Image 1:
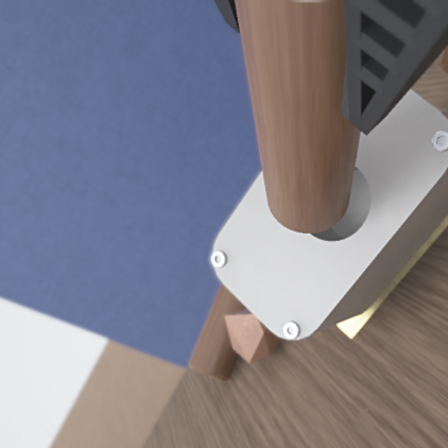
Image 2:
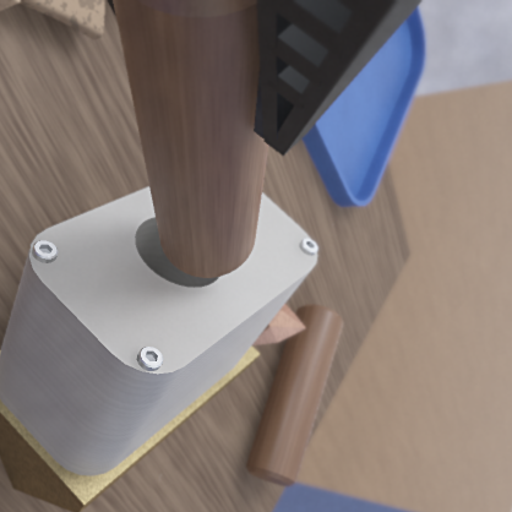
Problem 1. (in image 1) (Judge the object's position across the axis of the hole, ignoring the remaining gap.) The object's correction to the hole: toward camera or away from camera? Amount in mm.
Toward camera, 4 mm.

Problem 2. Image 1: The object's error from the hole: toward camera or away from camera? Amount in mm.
Away from camera, 4 mm.

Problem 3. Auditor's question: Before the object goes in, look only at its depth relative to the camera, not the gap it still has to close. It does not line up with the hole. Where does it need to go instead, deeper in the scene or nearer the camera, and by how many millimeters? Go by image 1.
Nearer the camera, 4 mm

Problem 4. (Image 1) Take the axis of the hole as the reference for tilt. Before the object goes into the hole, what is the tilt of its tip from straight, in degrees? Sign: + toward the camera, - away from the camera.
-19°

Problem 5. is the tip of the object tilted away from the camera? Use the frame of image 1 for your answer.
yes

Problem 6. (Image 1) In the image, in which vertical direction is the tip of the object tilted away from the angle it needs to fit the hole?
Down
